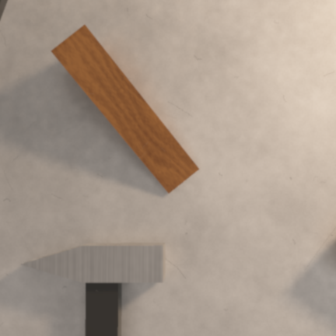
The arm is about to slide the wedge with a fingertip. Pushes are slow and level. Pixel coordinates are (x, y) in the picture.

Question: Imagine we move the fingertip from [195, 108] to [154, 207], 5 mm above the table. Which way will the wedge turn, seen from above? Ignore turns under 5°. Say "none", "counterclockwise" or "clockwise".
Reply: clockwise
